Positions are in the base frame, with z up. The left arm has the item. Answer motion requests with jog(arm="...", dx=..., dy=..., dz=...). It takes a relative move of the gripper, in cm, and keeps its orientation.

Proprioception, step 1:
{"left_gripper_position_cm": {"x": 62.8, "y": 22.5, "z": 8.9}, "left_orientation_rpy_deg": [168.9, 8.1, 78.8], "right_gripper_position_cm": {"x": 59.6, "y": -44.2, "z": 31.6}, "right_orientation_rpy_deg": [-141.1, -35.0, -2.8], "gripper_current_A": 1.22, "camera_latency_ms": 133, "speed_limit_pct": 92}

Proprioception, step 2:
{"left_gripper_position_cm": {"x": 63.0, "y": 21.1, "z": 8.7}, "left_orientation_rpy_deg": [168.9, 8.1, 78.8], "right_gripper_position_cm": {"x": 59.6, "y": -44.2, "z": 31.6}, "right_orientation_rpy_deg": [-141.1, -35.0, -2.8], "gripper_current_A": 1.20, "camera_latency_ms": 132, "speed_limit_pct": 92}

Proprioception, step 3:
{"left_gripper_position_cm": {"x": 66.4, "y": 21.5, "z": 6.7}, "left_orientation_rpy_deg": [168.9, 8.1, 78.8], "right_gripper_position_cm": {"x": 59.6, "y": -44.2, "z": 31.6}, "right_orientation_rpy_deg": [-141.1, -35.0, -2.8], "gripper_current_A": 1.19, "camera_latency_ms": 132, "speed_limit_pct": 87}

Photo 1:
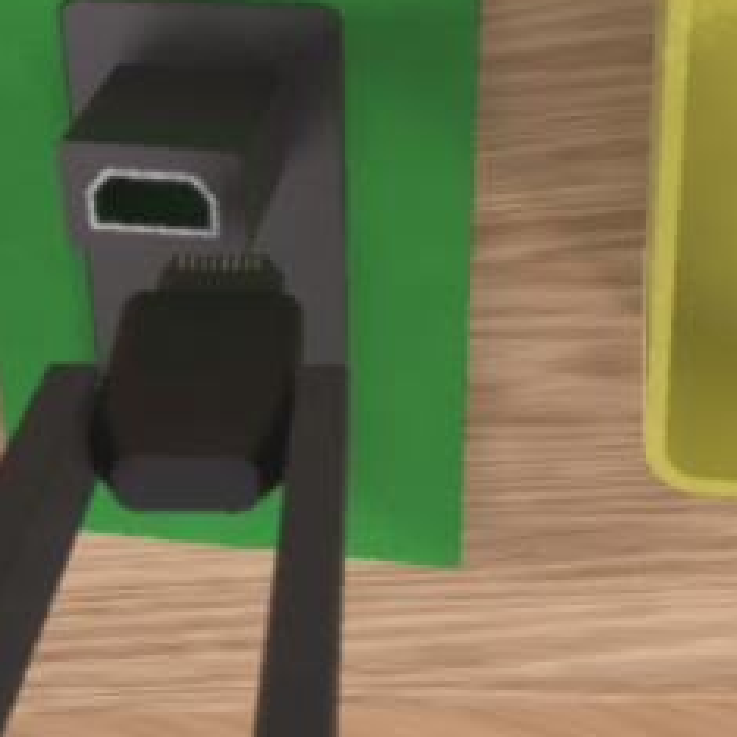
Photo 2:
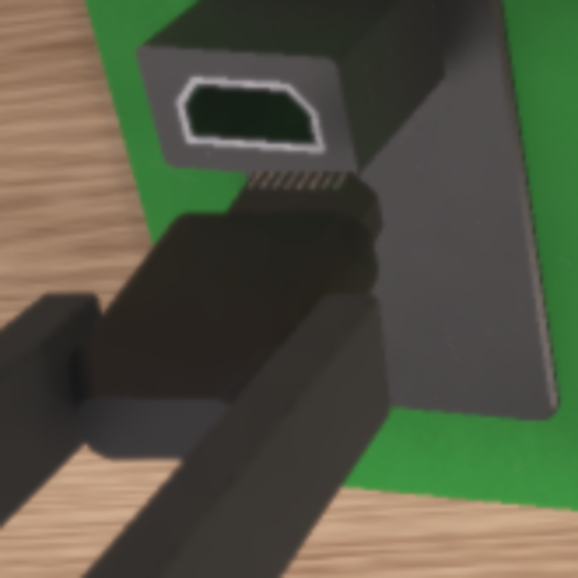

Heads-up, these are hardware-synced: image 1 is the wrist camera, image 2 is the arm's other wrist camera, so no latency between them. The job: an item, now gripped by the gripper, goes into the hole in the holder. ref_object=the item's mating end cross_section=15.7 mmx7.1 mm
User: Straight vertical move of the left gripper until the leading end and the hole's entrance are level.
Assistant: jog(arm="left", dx=0.0, dy=0.0, dz=-0.9)
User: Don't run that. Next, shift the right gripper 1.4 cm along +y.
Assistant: jog(arm="right", dx=0.0, dy=1.4, dz=0.0)
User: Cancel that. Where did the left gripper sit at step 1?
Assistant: {"x": 62.8, "y": 22.5, "z": 8.9}
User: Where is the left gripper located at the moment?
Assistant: {"x": 66.4, "y": 21.5, "z": 6.7}
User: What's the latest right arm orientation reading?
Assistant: [-141.1, -35.0, -2.8]
